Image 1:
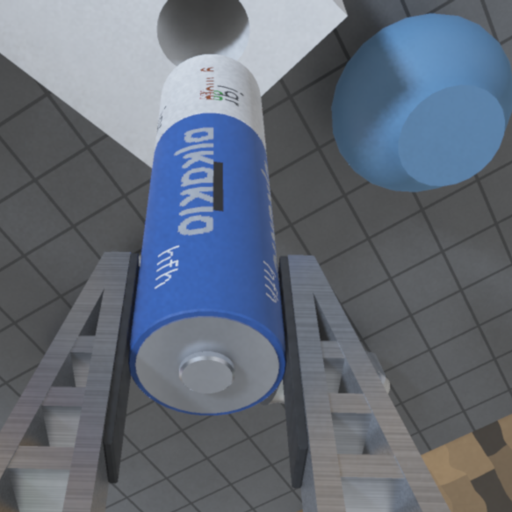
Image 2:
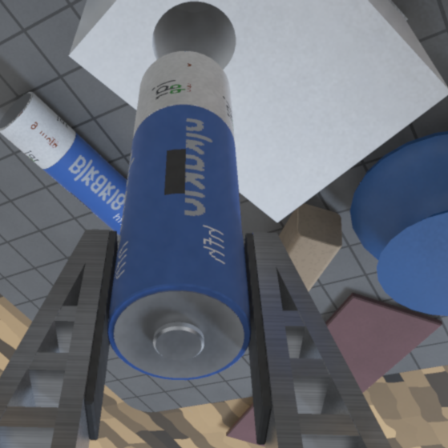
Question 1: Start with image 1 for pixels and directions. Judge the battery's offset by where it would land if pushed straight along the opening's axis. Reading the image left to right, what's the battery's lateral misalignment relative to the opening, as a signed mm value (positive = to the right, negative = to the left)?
+2.0 mm

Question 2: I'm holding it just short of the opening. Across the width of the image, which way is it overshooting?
To the right.

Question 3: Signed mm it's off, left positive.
-2.0 mm

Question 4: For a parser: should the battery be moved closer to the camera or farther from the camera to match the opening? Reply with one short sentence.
It should be moved closer to the camera.

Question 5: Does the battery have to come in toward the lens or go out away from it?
in

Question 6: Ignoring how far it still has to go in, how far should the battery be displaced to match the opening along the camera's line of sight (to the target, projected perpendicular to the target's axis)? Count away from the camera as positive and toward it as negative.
-1.5 mm
